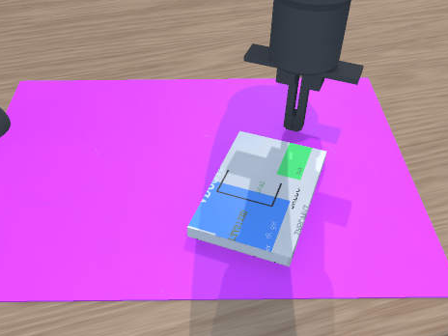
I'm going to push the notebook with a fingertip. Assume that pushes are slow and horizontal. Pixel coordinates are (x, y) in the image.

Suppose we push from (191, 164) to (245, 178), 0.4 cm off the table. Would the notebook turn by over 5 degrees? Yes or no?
Yes
